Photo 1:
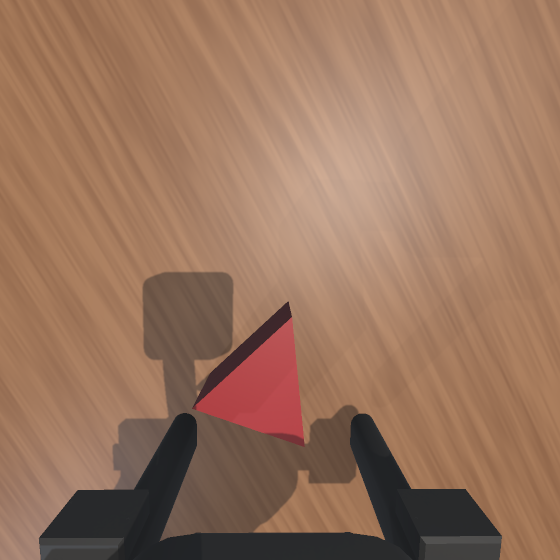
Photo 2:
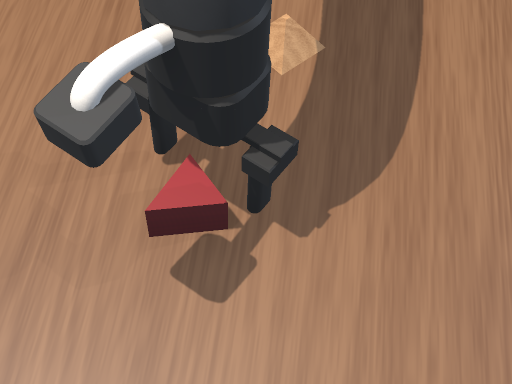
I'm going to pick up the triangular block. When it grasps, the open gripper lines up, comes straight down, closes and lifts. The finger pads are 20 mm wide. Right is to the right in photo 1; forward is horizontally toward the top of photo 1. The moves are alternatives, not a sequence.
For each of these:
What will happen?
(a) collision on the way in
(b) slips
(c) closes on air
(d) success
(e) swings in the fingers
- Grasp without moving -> b
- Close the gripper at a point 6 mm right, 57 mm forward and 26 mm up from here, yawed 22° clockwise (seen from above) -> c
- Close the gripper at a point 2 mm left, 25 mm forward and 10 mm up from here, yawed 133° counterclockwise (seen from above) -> d
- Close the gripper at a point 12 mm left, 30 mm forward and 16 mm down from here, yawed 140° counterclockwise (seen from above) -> a
